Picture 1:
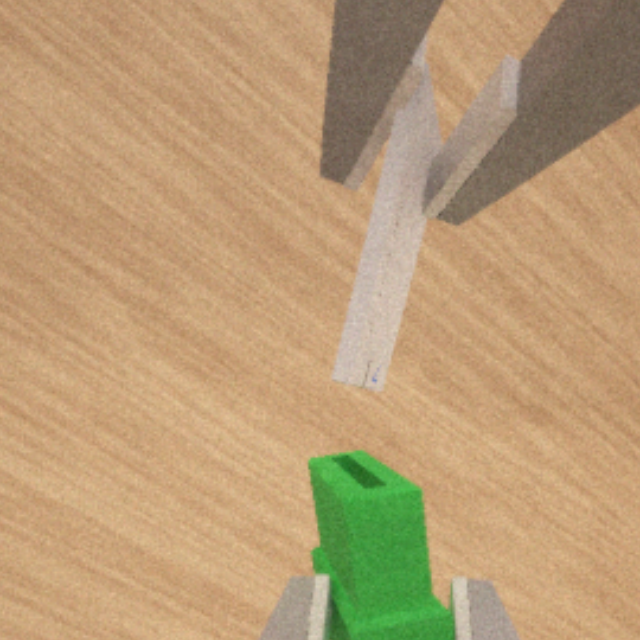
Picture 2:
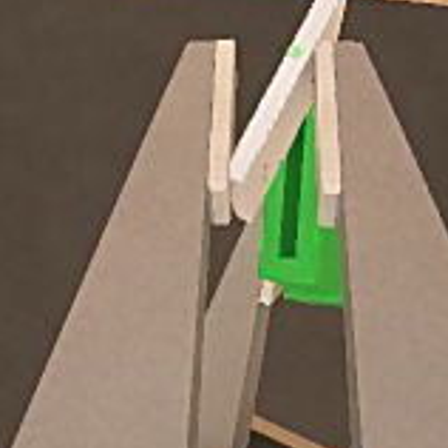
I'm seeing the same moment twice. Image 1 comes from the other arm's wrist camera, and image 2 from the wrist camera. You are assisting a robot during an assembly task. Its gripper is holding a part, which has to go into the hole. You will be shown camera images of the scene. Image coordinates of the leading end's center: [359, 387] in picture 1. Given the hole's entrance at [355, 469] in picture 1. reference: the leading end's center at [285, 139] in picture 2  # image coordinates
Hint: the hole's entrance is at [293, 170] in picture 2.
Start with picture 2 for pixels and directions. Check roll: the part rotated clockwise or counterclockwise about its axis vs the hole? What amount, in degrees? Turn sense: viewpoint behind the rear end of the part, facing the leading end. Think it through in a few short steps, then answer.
Across its leading end, its midline runs from [278, 135] to [292, 142]
Matched to the hole, that would run from [277, 138] to [292, 139]
So it's rolled about 22° clockwise
So: clockwise, 22°
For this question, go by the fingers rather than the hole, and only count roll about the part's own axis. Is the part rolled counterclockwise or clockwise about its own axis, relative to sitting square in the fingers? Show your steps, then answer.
Across its leading end, its midline runs from [278, 135] to [292, 142]
Square in the fingers, that would run from [277, 139] to [292, 139]
So it's rolled about 27° clockwise
So: clockwise
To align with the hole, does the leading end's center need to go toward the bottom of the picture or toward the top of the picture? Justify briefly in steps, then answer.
Leading end at [285, 139], hole at [293, 170]
Gap along the axis ≈ 9.9 mm
Pushed straight in, it lands at [309, 155]
Its miss has a component of 12.9 px toward the top of the picture
Scale that way ≈ 6.85 px/mm
Offset = 12.9 / 6.85 = 1.9 mm
So: down
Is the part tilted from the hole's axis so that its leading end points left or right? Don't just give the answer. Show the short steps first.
Leading end at [285, 139]
30 mm back along its center line: [288, 76]
If it were straight, that would be at [181, 69]
The difference has a component of 99.9 px right
At about 8.95 px/mm, that's 99.9 / 8.95 = 11.2 mm
Its rear end leans asin(11.2 / 30) = 22° that way, so its leading end points left
So: left
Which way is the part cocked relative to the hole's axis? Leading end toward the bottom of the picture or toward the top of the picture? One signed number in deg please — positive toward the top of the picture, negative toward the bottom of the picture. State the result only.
4
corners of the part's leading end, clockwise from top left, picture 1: [331, 380], [368, 389], [381, 392], [349, 385]
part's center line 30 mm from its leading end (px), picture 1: [424, 131]
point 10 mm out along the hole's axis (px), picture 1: [344, 389]
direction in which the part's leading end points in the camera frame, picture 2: [0.08, 0.35, 0.93]
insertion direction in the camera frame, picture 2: [0.45, 0.37, 0.81]
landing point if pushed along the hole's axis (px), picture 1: [369, 464]
